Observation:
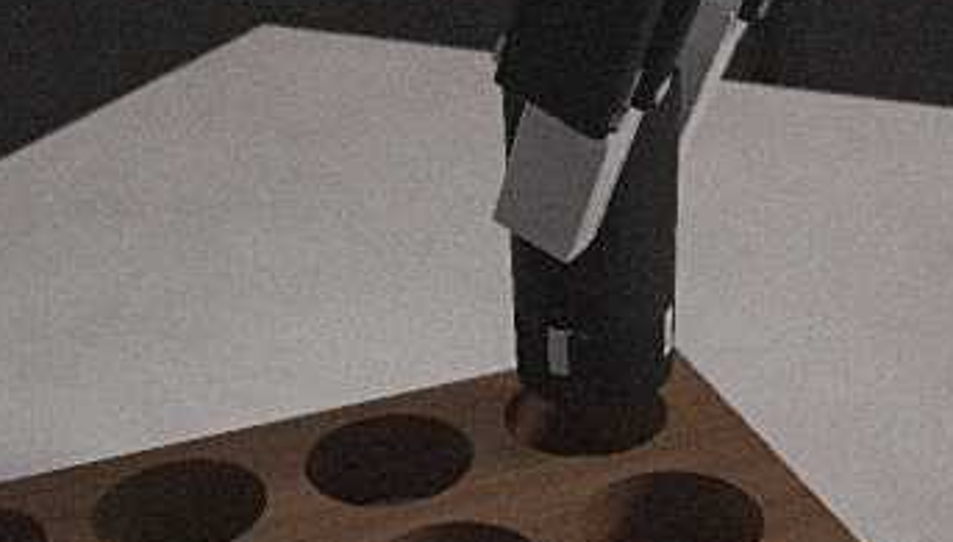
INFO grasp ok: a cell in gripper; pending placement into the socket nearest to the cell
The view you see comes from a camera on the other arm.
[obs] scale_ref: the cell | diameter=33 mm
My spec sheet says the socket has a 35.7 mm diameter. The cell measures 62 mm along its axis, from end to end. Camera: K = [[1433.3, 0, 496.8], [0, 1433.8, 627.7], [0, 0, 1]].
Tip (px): (594, 368)
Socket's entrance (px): (585, 412)
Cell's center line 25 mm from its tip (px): (593, 257)
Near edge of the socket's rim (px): (586, 457)
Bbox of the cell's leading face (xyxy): [517, 331, 673, 409]
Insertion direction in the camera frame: [0.06, 0.77, 0.63]
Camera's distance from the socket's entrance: 31.4 cm
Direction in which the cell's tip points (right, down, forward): [0.06, 0.77, 0.63]
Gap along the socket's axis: 11.2 mm
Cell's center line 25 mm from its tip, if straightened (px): (593, 257)
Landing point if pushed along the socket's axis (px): (595, 414)

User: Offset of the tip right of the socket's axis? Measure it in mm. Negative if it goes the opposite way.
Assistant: 2.0

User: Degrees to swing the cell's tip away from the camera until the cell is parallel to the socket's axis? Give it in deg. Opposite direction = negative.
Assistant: 0

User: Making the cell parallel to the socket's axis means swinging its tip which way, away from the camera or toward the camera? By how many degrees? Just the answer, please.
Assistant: 0°

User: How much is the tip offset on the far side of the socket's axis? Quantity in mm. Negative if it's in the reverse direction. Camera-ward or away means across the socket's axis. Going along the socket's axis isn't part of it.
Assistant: -0.8
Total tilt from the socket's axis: 0°
